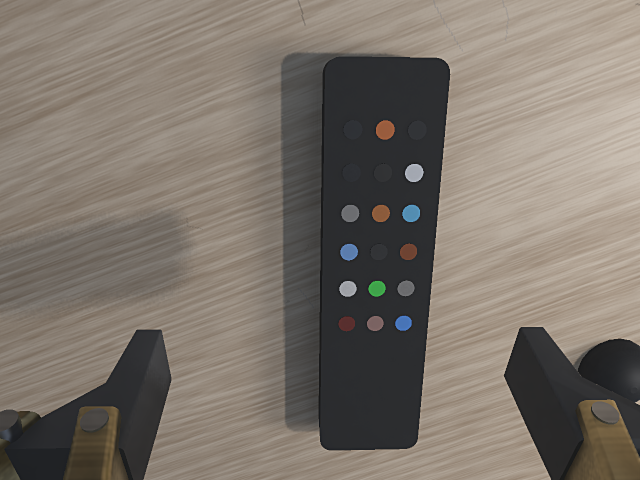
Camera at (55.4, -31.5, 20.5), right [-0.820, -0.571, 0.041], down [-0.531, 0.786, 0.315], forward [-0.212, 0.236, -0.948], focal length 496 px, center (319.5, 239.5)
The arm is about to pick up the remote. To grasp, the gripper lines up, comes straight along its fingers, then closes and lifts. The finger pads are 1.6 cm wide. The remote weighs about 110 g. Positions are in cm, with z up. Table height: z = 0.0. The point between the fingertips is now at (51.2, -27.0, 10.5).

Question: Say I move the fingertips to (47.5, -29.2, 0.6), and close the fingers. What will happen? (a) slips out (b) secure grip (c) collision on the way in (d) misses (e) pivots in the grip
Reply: c

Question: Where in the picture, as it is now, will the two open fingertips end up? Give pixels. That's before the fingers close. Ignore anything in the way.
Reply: (331, 235) and (515, 235)

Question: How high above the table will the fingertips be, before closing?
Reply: 0.6 cm
